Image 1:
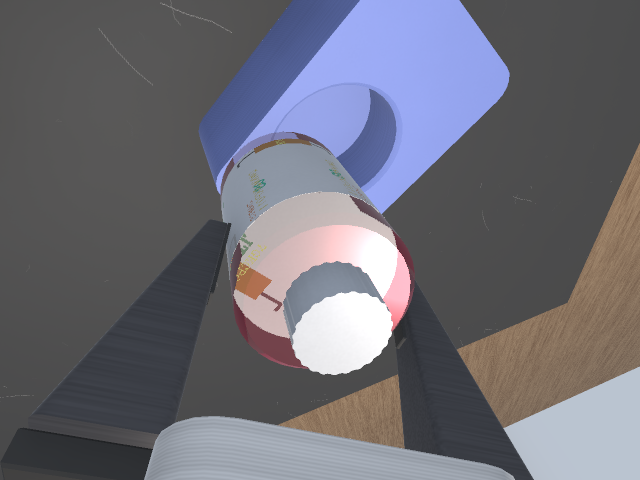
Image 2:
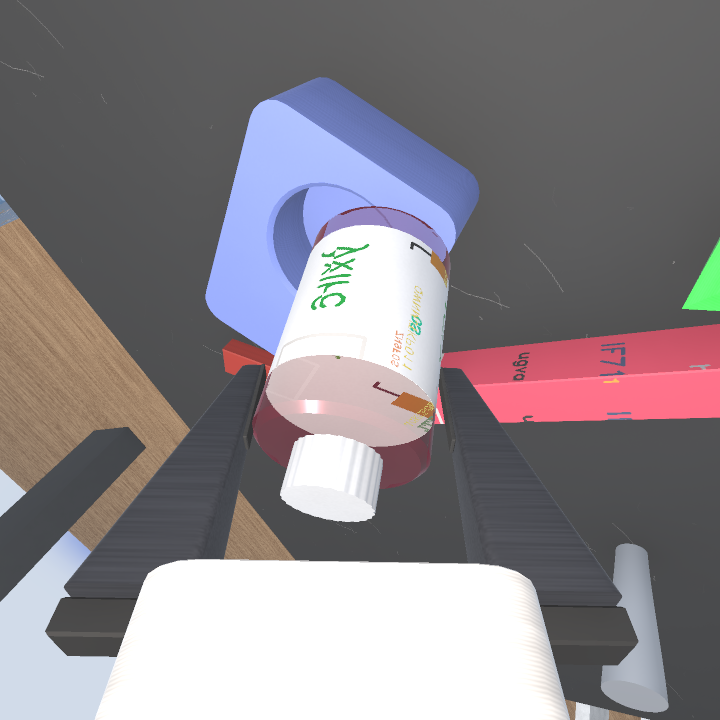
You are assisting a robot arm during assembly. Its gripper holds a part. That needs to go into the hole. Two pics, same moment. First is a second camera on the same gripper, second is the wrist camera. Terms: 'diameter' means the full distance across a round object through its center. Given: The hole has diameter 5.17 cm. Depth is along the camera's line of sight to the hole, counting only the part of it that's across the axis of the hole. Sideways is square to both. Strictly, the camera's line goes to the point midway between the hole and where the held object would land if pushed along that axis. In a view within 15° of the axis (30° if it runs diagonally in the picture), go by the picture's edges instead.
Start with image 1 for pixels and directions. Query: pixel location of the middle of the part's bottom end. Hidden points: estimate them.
(282, 191)

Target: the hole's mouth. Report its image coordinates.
(337, 151)

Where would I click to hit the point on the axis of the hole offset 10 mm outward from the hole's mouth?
(346, 166)

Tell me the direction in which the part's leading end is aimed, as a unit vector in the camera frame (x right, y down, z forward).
[-0.23, -0.46, 0.86]

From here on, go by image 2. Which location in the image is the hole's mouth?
(332, 258)

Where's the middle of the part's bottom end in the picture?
(381, 260)

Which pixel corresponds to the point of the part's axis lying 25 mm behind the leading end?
(368, 319)

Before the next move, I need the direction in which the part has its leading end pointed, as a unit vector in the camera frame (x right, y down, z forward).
[0.18, -0.80, 0.57]

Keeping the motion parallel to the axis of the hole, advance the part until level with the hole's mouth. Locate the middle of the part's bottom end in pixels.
(394, 242)

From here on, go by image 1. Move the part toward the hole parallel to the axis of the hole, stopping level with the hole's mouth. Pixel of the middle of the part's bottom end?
(272, 170)

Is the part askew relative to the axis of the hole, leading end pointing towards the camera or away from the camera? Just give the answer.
Away

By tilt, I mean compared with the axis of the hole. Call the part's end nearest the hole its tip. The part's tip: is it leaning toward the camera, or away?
away

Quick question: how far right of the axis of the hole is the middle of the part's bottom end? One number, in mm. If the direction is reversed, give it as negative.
-24.5

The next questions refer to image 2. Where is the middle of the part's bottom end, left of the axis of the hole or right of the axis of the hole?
Right

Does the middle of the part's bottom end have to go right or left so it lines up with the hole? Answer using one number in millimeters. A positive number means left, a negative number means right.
12.8
